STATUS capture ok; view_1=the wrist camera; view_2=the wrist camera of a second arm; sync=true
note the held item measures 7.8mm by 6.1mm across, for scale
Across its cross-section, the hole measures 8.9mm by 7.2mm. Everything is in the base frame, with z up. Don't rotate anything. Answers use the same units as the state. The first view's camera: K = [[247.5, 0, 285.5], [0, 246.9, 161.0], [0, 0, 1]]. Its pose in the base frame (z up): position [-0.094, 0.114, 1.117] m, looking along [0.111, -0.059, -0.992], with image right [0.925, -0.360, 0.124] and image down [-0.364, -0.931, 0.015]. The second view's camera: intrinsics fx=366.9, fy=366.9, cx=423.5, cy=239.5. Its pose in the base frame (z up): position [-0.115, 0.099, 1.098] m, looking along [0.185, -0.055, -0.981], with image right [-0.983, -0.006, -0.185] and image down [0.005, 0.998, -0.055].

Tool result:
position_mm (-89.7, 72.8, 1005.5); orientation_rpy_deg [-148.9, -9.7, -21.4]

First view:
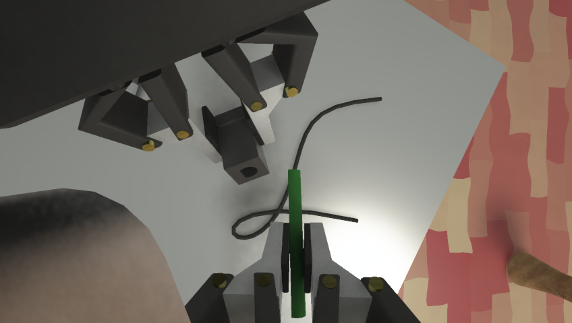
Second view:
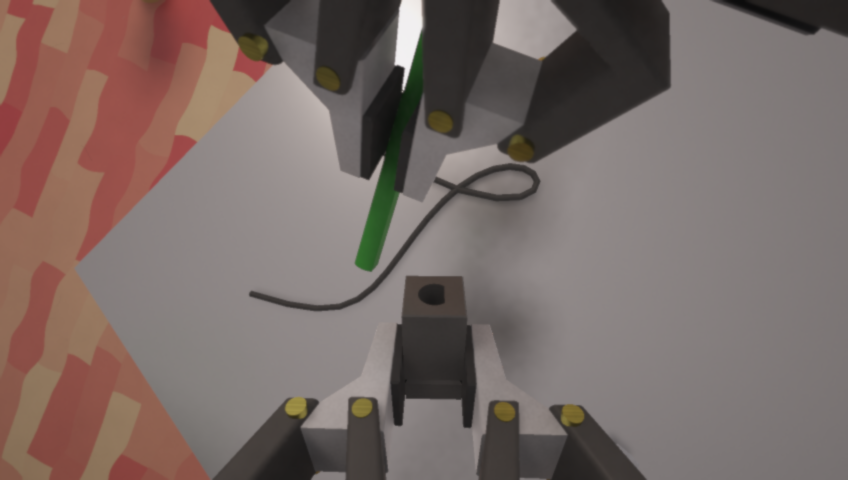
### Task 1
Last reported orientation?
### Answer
[-148.9, -9.7, -21.4]

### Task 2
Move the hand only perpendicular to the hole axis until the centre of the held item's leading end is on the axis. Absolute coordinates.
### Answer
(-109.9, 78.3, 1009.8)
